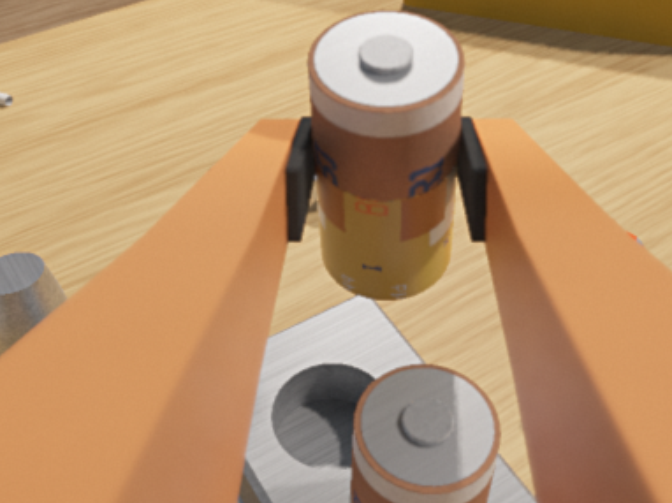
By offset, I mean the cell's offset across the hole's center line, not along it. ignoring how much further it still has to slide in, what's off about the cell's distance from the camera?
it's too far

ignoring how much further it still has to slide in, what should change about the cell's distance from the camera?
make it closer

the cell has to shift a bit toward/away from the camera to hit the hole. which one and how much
toward, 9.1 mm

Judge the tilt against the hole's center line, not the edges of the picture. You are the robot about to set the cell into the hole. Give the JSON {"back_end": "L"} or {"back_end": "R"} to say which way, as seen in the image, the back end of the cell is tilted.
{"back_end": "L"}

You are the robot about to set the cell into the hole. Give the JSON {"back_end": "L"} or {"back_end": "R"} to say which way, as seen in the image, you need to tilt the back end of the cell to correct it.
{"back_end": "R"}

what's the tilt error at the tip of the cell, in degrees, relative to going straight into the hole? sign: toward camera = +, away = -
-5°

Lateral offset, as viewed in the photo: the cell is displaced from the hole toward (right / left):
Right

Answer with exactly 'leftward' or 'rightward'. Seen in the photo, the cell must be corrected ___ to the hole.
leftward
